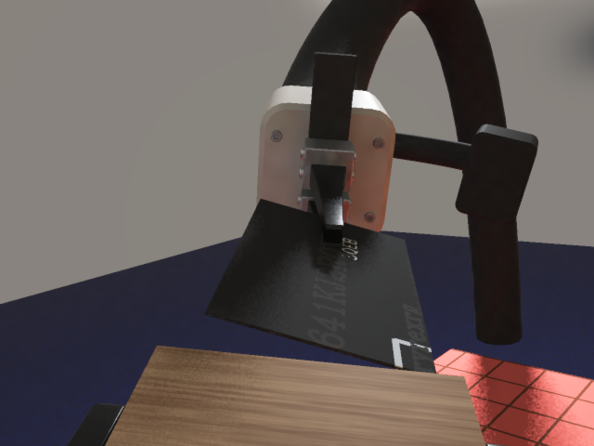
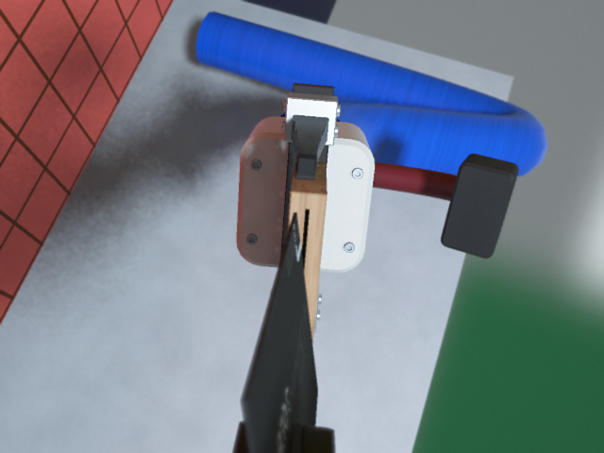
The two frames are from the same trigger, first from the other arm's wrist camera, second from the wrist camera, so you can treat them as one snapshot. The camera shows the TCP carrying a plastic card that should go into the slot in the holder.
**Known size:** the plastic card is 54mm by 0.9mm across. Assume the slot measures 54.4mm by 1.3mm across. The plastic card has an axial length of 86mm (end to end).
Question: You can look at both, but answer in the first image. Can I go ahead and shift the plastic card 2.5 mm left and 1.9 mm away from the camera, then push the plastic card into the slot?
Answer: No. Swing the plastic card's tail end 2.1° toward the camera, pivoting on its leading end. Roll it 11.0° clockwise, as seen from its tail end. Then make that move, and push it straight in.
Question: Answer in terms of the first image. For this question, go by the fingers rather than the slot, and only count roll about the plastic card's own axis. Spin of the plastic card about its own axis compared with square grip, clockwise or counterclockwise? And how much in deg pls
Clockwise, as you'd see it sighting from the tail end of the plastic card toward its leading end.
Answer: counterclockwise, 11.0°
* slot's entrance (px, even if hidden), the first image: x=307, y=380
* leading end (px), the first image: x=321, y=346
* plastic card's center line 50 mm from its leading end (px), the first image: x=328, y=259
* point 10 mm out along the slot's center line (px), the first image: x=309, y=352
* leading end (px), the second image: x=306, y=305
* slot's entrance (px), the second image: x=299, y=297
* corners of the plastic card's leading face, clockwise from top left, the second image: x=294, y=217, x=297, y=216, x=317, y=385, x=314, y=386
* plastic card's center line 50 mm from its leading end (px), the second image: x=291, y=413
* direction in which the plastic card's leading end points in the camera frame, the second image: [0.06, -0.30, 0.95]
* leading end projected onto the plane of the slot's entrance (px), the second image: x=307, y=290
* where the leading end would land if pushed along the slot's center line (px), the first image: x=319, y=373
